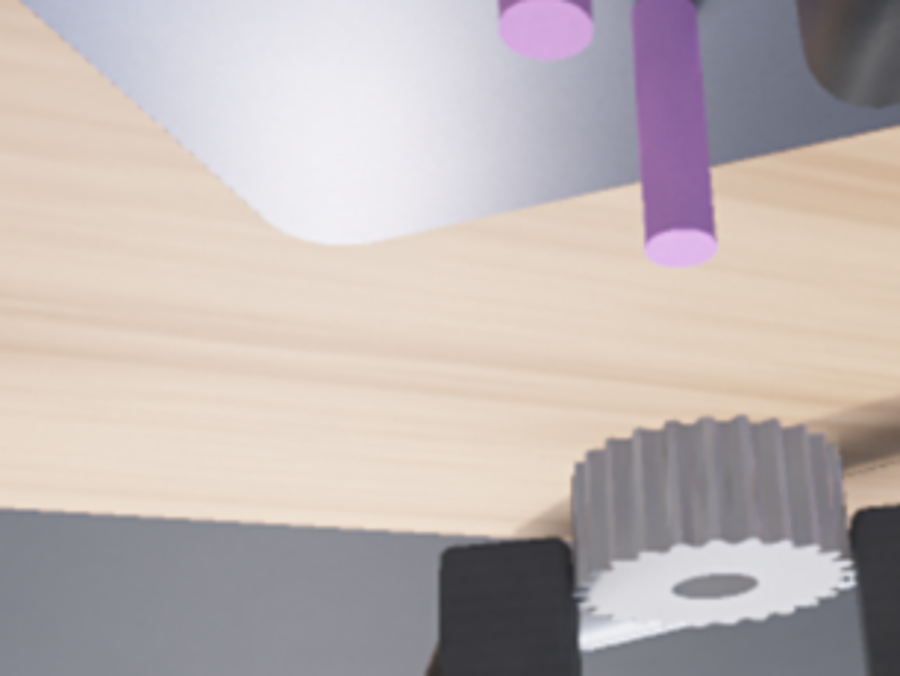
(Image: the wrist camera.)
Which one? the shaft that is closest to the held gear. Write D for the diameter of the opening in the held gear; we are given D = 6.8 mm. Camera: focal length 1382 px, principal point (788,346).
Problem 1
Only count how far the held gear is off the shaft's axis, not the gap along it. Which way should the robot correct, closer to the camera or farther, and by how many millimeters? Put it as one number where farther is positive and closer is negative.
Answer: +4 mm
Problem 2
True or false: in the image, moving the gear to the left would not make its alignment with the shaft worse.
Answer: True
